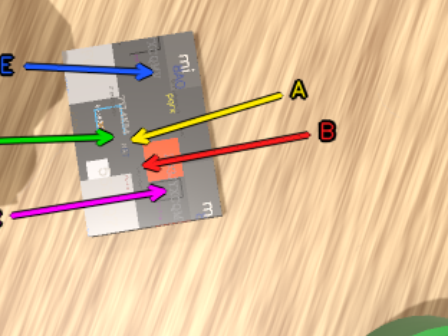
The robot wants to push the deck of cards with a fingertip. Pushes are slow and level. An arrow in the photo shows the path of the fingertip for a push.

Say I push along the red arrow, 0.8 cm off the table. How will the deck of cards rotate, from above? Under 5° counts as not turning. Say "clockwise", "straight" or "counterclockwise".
clockwise
